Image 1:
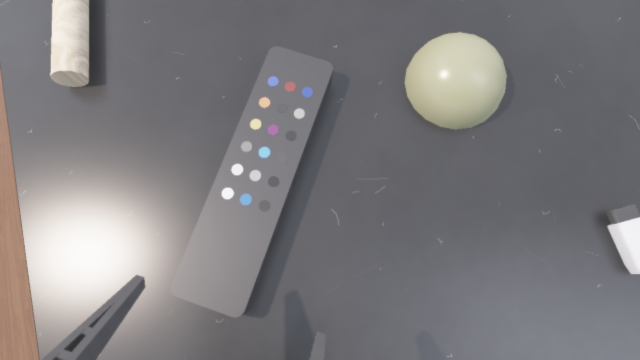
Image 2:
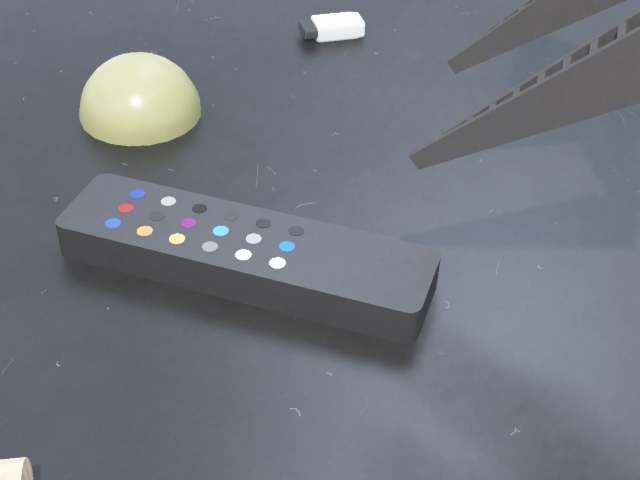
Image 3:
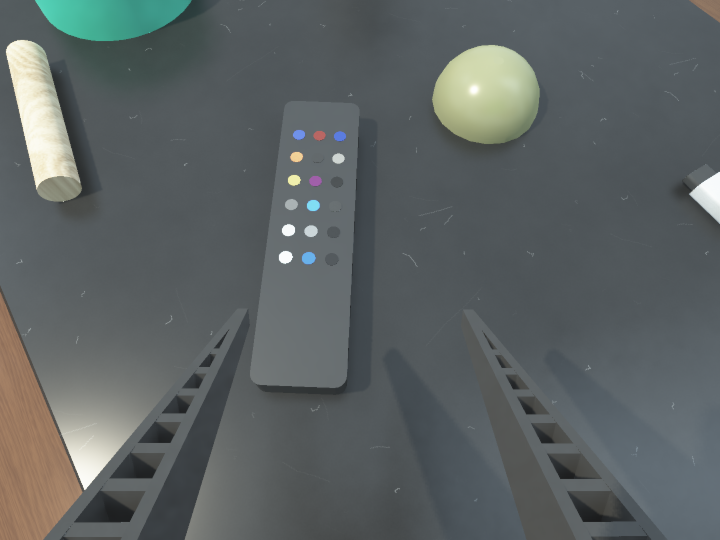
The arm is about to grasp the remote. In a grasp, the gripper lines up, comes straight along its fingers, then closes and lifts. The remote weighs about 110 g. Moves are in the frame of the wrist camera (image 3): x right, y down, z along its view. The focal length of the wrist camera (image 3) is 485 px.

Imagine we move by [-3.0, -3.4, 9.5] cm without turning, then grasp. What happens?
It's held firmly, and lifts cleanly.

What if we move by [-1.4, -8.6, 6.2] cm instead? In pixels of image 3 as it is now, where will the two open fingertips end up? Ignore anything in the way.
[250, 122] and [405, 124]

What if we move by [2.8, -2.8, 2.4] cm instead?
[333, 241] and [519, 242]

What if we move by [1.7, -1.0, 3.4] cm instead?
[309, 285] and [486, 286]

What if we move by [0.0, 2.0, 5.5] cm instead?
[276, 348] and [436, 349]

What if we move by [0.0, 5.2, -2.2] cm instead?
[232, 497] and [477, 497]

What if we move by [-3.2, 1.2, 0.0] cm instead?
[157, 350] and [370, 351]

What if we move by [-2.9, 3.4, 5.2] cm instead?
[212, 379] and [374, 380]

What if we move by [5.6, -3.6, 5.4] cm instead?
[399, 227] and [560, 228]
